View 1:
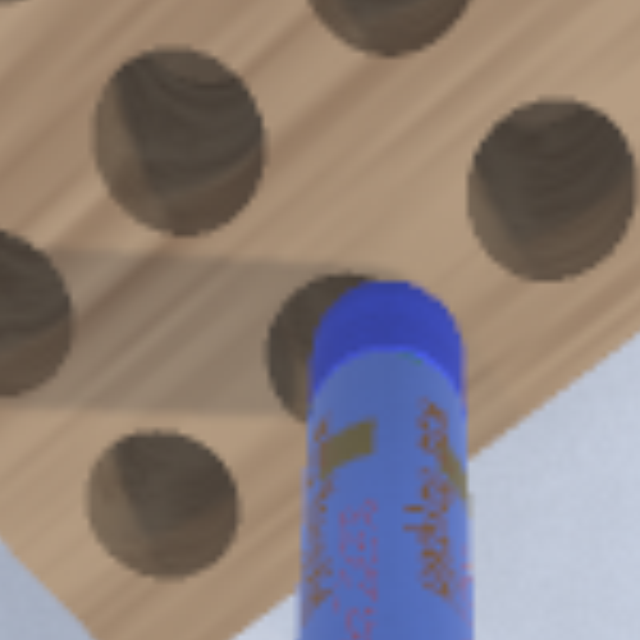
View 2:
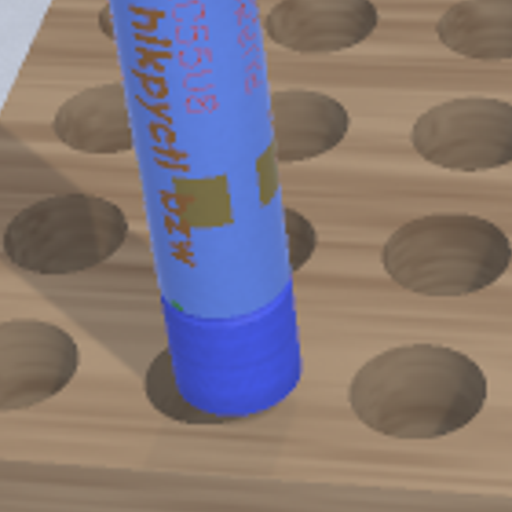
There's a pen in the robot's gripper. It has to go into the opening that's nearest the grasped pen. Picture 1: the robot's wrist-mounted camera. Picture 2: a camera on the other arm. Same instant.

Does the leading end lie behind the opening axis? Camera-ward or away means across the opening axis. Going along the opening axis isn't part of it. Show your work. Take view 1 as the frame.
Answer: View 1: leading end at (387, 352), opening at (347, 358)
View 2: leading end at (239, 379), opening at (211, 377)
Let g be the gap along the axis, d the offset away from view 1's camera, and s the offset to the right in view 1
s ≈ 2.8 mm
In view 1 it looks -0.5 mm out along the axis: 0.41 g + 0.91 d - 0.02 s = -0.5
In view 2 it looks -0.6 mm out along the axis: 0.74 g - 0.36 d - 0.58 s = -0.6
Solving: g = 0.9 mm, d = -0.9 mm
Answer: No
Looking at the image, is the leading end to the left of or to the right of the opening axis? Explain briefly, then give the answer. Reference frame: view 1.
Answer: Leading end at (387, 352), opening at (347, 358)
Gap along the axis ≈ 1.0 mm
Pushed straight in, it lands at (387, 346)
Its miss has a component of 40.6 px to the right
Scale that way ≈ 14.34 px/mm
Offset = 40.6 / 14.34 = 2.8 mm
Answer: Right
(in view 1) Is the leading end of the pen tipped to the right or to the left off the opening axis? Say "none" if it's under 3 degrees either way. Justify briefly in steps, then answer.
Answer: Leading end at (387, 352)
30 mm back along its center line: (385, 577)
If it were straight, that would be at (385, 577)
The difference has a component of 0.0 px to the right
At about 16.43 px/mm, that's 0.0 / 16.43 = 0.0 mm
Its back end leans asin(0.0 / 30) = 0° that way
Answer: none
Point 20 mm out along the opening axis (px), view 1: (342, 500)
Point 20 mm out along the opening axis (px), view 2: (181, 188)
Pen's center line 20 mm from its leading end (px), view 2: (211, 189)
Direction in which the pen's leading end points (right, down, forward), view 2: [0.08, 0.70, 0.71]
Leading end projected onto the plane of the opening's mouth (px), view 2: (241, 388)
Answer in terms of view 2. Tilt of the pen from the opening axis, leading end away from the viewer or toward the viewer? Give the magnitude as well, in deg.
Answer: 0 degrees
